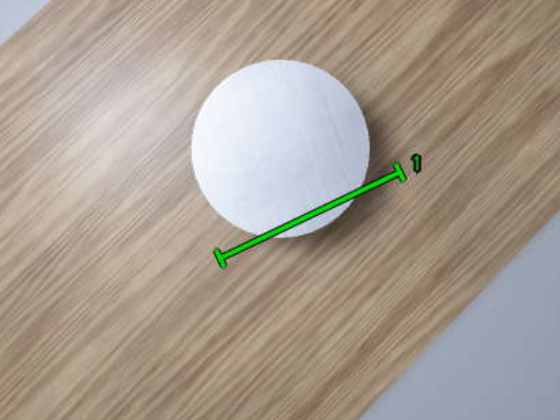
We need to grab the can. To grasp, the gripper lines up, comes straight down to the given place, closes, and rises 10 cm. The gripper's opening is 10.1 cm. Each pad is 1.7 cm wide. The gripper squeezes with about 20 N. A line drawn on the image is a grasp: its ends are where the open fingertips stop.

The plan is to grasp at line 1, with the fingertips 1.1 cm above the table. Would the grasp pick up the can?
No.
